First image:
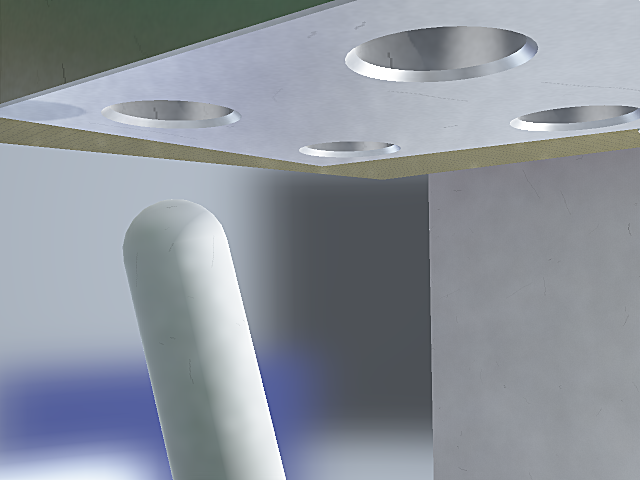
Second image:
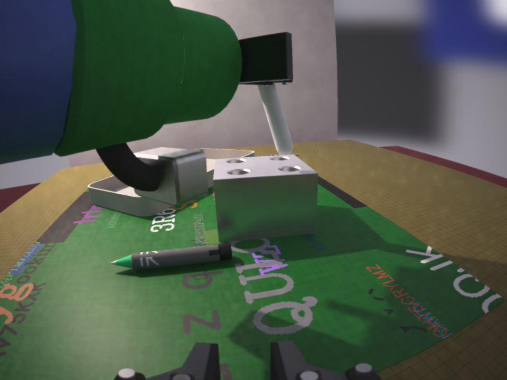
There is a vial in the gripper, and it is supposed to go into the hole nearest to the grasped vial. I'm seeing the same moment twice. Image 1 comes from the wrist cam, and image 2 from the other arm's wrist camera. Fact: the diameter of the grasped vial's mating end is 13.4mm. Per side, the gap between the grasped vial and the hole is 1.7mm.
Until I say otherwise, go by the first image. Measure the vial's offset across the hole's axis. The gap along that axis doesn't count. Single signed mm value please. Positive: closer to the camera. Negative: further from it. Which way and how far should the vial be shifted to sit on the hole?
-4.8
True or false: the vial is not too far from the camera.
True
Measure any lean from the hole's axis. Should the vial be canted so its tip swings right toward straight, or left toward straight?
Right
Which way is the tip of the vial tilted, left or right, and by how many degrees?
Left, 12 degrees
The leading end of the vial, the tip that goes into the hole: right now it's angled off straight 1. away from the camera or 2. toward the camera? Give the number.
1
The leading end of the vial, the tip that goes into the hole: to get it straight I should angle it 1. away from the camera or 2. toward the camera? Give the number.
2
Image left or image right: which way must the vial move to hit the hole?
Image right
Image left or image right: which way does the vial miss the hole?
Image left
